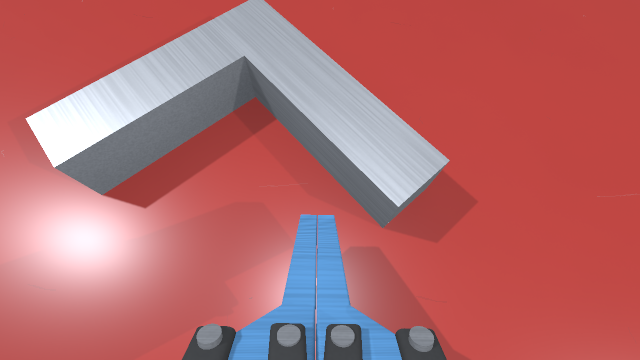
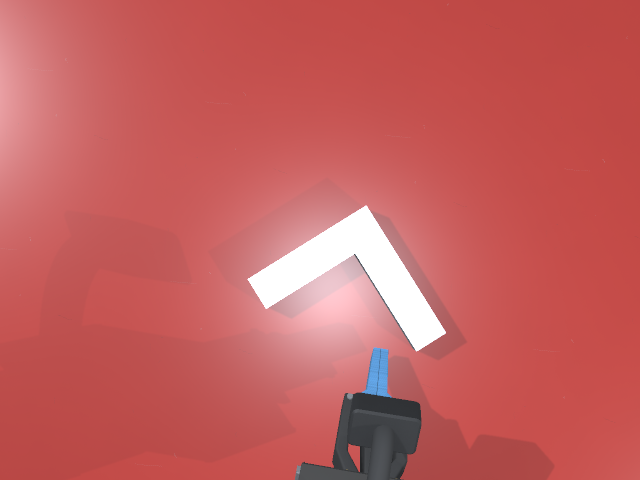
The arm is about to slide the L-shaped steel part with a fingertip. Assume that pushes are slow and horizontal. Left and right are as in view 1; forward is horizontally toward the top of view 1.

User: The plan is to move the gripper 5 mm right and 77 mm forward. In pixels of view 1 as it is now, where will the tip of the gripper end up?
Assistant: (328, 70)

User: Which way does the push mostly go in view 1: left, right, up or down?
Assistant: up

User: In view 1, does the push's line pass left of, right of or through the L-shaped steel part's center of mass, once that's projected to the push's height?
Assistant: Right of it

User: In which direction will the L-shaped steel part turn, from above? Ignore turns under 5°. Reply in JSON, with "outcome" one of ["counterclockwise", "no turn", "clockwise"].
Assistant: {"outcome": "counterclockwise"}

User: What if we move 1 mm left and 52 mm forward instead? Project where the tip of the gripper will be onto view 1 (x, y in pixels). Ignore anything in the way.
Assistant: (315, 116)

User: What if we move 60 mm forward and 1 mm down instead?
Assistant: (317, 103)
